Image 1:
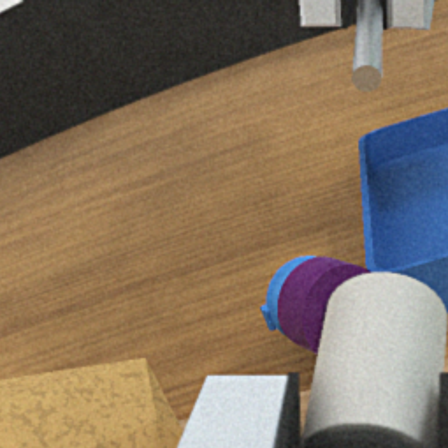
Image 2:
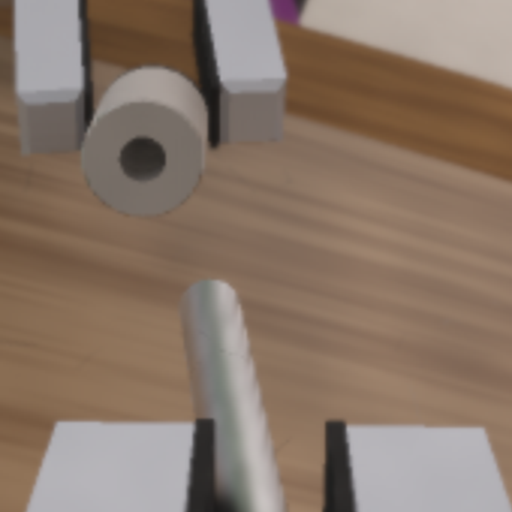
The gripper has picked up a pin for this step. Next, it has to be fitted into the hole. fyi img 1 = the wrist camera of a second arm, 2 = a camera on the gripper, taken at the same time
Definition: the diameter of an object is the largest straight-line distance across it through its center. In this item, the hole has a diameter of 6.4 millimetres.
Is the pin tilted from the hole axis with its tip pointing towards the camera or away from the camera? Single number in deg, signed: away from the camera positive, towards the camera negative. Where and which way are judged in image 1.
-5.6
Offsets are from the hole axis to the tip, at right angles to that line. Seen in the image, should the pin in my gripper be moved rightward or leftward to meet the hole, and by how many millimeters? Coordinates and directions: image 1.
Rightward, 10.1 mm
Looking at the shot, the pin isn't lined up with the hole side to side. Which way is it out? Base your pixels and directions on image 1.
Left
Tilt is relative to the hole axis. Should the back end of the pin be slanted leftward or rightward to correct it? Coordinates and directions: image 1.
It should be slanted rightward.
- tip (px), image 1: [366, 78]
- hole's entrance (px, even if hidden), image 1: [387, 315]
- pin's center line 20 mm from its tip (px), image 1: [368, 40]
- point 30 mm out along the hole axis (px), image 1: [404, 188]
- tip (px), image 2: [209, 307]
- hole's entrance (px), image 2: [142, 159]
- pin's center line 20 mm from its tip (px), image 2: [227, 401]
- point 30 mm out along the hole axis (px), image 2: [128, 215]
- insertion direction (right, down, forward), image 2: [-0.01, -0.45, 0.89]
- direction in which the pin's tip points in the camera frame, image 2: [-0.10, -0.52, 0.85]
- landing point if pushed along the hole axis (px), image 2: [217, 155]
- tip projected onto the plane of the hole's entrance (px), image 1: [315, 308]
